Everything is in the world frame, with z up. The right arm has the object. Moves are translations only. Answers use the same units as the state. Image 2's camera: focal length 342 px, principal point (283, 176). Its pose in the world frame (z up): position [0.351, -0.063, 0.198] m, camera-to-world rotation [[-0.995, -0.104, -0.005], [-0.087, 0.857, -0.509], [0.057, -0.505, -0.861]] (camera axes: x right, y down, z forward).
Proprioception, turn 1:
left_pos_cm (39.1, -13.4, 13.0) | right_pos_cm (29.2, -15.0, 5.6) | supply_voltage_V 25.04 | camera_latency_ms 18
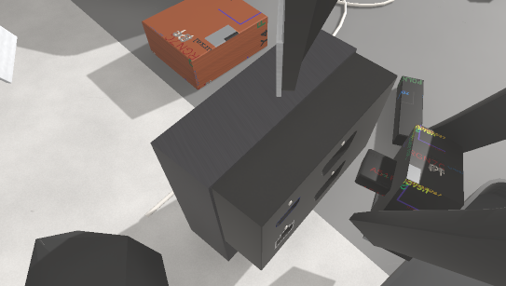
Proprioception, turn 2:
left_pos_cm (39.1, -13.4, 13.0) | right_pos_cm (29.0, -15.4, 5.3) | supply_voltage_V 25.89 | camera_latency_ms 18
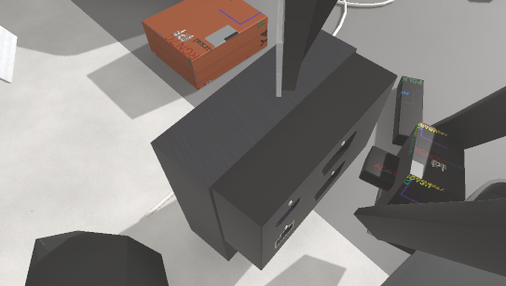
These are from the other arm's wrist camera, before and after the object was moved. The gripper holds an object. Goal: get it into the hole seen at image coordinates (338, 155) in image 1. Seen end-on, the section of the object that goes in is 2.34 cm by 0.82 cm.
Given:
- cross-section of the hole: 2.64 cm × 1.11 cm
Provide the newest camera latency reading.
18 ms
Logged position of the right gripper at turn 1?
(29.2, -15.0, 5.6)
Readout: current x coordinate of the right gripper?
29.0 cm
